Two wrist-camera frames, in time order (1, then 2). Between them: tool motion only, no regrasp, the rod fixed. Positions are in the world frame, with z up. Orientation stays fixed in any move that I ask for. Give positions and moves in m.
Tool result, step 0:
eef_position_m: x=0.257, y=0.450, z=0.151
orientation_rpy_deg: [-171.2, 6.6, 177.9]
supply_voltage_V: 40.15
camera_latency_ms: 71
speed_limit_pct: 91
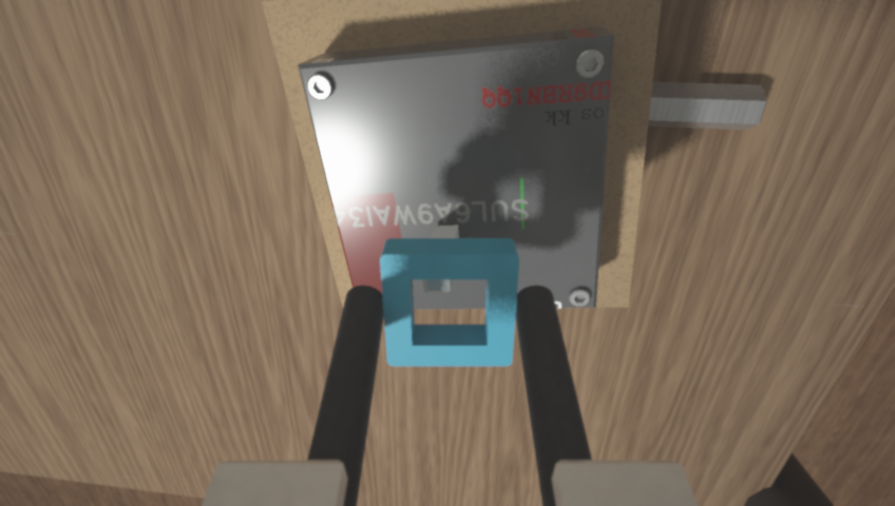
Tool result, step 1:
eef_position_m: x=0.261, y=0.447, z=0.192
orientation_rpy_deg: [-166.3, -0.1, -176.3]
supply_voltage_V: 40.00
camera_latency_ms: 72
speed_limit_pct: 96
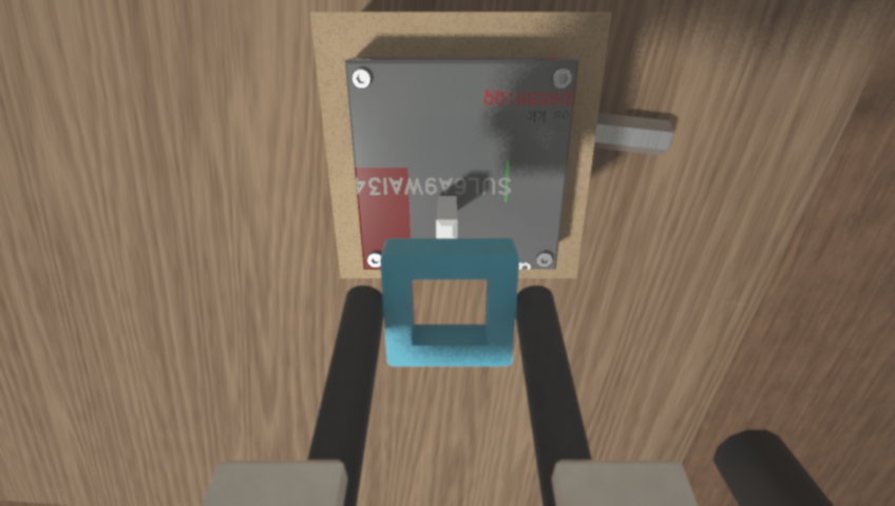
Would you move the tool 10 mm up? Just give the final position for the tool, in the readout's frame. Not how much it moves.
x=0.261, y=0.447, z=0.202
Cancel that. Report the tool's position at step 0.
x=0.257, y=0.450, z=0.151
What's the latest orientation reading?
[-166.3, -0.1, -176.3]
